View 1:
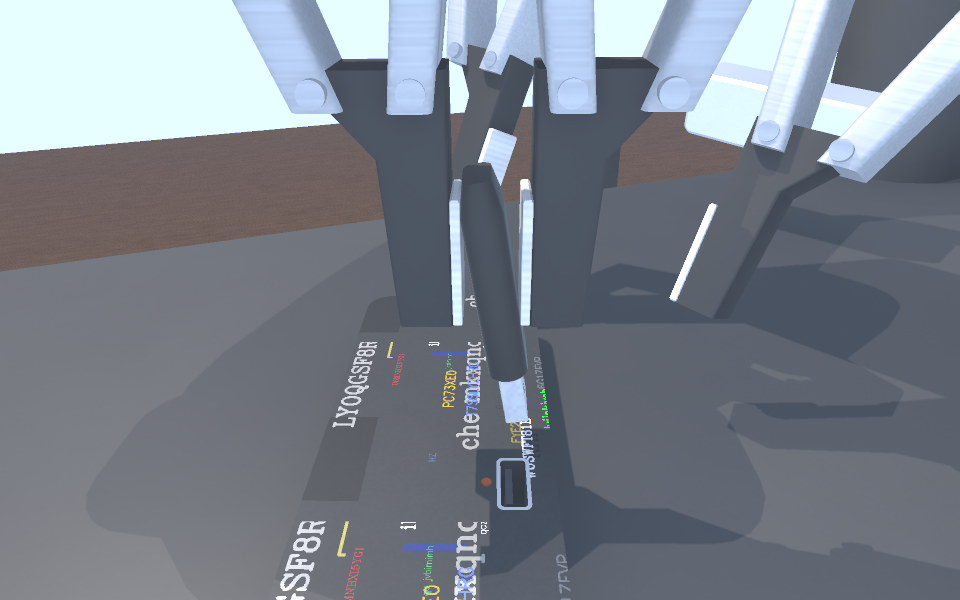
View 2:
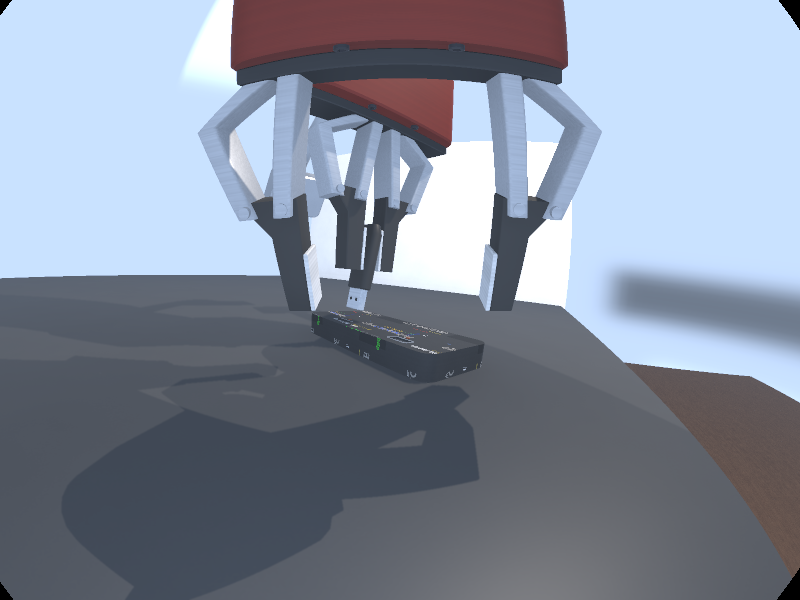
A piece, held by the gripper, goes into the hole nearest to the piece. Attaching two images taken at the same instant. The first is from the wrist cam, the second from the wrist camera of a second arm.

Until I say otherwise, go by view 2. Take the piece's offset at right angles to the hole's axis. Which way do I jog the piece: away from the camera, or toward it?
away

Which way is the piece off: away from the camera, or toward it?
toward

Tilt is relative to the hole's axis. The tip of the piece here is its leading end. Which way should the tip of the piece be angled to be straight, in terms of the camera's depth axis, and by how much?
Away from the camera, 5.1°

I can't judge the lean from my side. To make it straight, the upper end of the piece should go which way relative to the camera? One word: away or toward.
toward

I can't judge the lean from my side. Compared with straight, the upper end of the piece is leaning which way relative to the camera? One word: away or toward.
away

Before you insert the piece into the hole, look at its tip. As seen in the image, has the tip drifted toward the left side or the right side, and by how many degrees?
The left side, 7.2 degrees

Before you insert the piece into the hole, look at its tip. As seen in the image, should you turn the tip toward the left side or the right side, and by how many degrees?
The right side, 7.2 degrees

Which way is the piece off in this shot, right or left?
It's off to the right.

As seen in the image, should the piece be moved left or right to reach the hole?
Left
